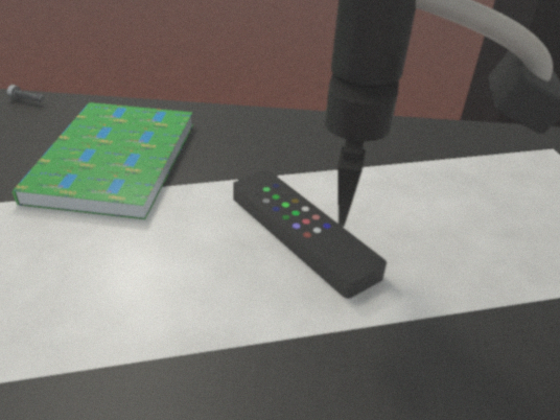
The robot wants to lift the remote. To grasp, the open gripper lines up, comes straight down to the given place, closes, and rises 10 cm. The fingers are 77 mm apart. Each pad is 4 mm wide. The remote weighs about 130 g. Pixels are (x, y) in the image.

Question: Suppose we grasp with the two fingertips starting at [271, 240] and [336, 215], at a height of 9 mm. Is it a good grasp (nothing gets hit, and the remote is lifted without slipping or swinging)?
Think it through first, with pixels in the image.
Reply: Way in: clear.
The fingers overlap it by 10 mm from their tips.
Width at the pads: 47 mm
Once gripped, the pads press on it head-on.
Weight: about 130 g
Center of mass: [302, 227], 2 mm horizontally from the middle of where it's gripped
The pads can hold that.
Answer: Yes
